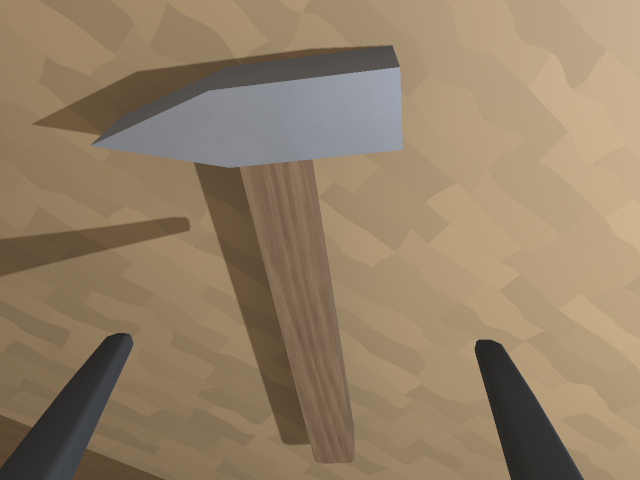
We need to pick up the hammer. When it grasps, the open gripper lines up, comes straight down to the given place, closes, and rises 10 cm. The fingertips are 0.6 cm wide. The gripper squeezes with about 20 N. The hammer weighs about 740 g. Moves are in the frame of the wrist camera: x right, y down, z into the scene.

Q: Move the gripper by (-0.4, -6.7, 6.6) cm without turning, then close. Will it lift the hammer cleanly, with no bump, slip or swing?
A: Yes
